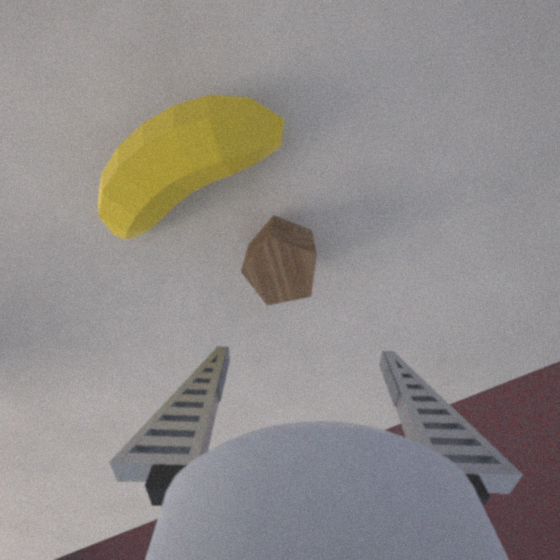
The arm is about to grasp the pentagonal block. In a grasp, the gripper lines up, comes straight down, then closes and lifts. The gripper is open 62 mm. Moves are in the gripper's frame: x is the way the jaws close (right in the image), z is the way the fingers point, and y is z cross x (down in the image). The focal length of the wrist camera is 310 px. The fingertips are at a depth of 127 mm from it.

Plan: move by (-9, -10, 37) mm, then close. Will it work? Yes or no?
Yes
